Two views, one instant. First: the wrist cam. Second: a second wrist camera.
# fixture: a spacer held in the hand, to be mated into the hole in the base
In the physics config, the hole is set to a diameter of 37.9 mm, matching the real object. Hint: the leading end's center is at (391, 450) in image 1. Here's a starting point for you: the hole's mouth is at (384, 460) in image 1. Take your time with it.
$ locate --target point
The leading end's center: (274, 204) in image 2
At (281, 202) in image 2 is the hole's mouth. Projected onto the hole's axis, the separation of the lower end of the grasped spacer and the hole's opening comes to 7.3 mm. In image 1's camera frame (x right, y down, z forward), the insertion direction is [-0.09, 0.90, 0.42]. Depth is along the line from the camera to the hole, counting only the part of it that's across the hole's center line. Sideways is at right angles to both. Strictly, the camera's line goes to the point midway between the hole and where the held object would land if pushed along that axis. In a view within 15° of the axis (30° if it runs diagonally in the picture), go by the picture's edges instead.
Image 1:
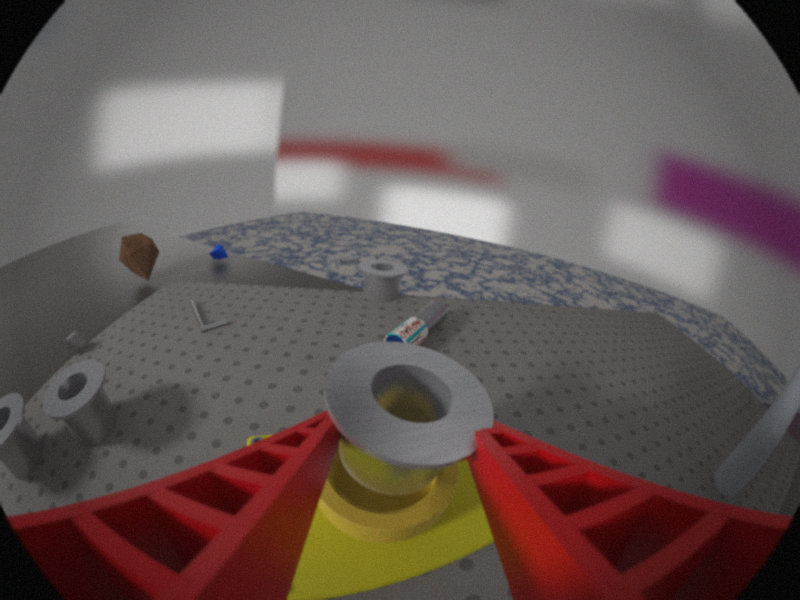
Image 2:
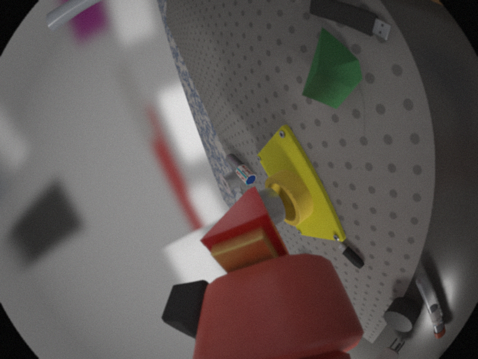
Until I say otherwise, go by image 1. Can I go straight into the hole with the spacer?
No. Swing the spacer's back end 7.7° left, pivoting on its leading end. Move the spacer 1.8 mm left. Then push it straight in.
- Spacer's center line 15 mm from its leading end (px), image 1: (401, 422)
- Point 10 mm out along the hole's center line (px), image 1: (386, 444)
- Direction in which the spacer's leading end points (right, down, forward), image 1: [-0.22, 0.89, 0.40]
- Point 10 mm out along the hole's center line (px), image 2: (272, 208)
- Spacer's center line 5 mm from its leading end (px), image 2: (269, 207)
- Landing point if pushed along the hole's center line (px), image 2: (280, 200)
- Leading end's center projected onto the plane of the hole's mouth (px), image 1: (389, 461)
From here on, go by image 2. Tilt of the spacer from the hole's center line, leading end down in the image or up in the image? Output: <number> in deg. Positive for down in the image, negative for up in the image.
6.9
